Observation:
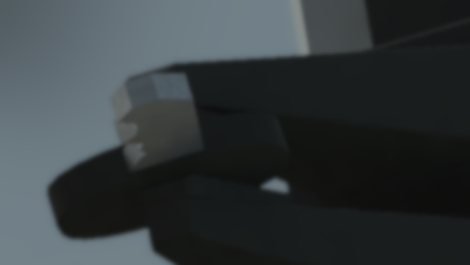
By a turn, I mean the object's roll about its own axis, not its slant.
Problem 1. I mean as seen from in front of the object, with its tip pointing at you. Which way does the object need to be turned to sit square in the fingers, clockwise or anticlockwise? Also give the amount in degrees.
9 deg clockwise
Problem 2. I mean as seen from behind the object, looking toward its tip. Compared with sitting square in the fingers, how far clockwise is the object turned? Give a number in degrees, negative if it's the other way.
+9
